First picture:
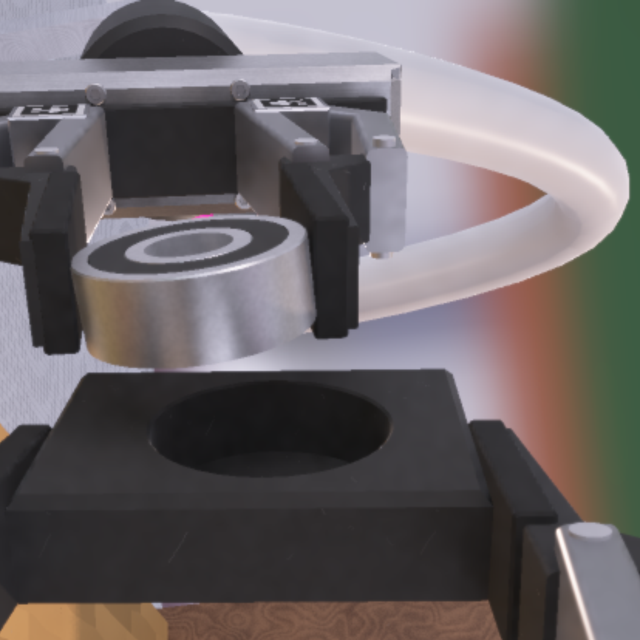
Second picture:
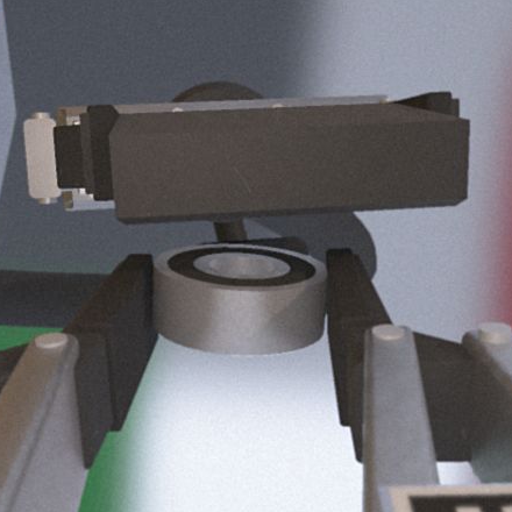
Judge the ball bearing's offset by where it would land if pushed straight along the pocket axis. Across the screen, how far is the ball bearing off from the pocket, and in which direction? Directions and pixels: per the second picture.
9.4 mm to the left
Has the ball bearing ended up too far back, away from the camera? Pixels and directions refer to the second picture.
No
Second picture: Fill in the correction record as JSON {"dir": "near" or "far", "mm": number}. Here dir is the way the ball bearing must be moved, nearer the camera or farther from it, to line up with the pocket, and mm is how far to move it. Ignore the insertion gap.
{"dir": "far", "mm": 10.0}
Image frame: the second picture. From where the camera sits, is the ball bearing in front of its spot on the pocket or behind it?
in front
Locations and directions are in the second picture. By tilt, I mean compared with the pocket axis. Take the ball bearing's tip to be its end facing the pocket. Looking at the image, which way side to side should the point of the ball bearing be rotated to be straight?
Left
